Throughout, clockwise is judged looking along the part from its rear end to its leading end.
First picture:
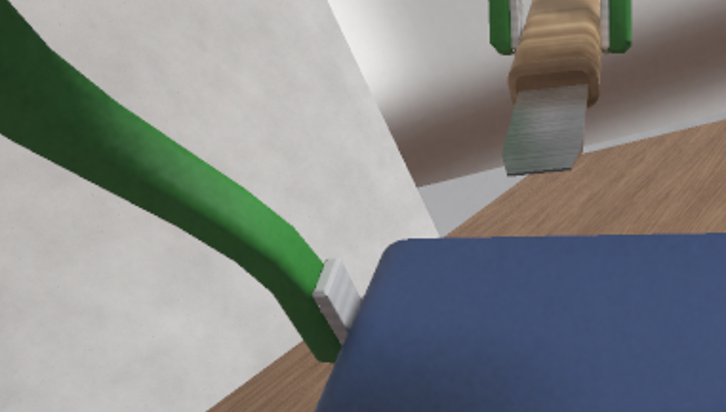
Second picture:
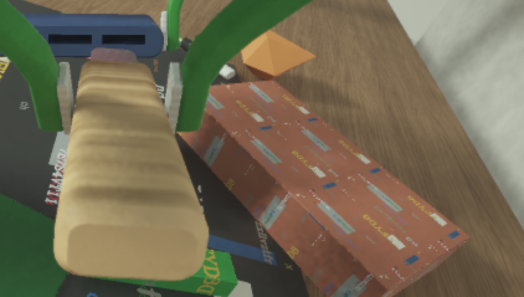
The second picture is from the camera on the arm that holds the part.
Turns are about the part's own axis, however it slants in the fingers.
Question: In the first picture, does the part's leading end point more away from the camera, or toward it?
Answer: Toward
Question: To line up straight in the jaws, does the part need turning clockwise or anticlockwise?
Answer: Anticlockwise
